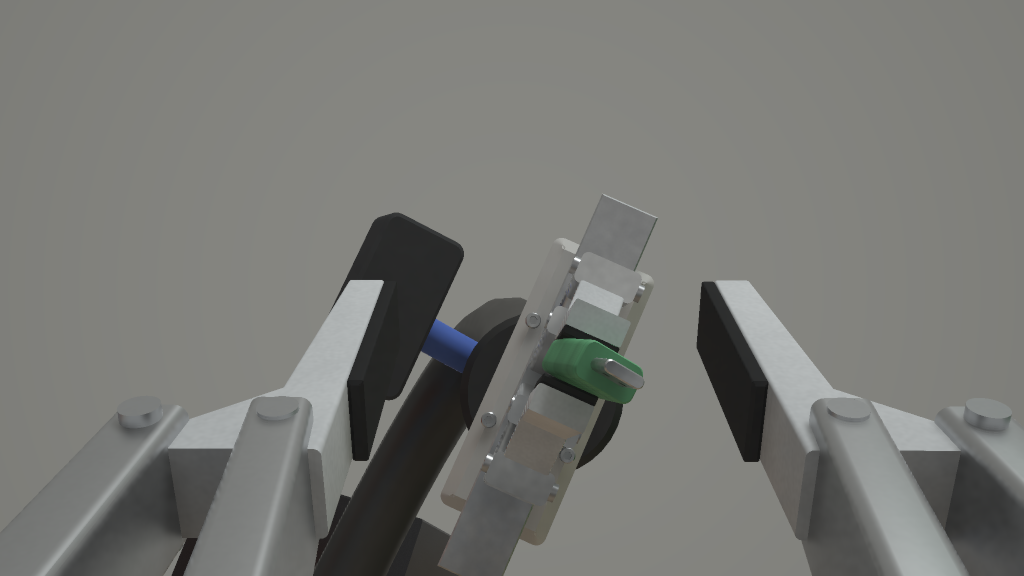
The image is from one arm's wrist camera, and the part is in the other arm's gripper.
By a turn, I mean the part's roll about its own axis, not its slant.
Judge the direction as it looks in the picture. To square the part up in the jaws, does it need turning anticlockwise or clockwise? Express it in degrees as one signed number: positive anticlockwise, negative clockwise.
4.4
